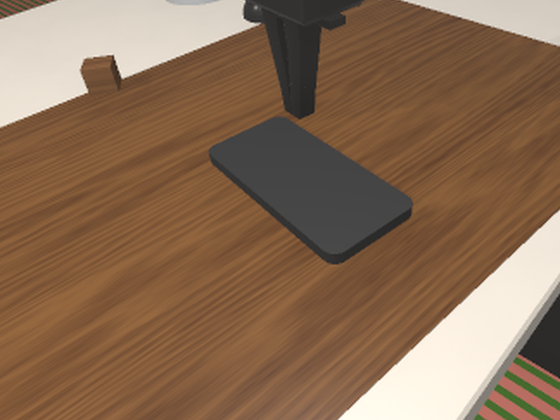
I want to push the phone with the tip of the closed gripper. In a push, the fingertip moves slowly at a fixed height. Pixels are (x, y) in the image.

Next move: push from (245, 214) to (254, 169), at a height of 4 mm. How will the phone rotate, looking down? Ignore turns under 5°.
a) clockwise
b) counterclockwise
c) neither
a
